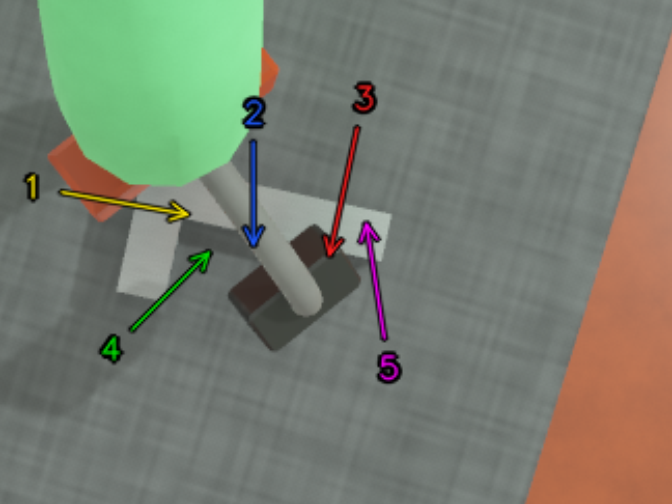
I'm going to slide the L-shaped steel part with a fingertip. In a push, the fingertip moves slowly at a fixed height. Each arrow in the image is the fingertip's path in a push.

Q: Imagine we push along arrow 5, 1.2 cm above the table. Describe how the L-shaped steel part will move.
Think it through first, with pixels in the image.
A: The push goes from (384, 338) to (366, 224).
In the image, it goes mostly up.
The center of mass is at (233, 223).
The push's line passes right of the center of mass.
Pushing up, right of the center of mass, turns it counterclockwise.
Answer: It slides, and turns counterclockwise by about 15° (seen from above).
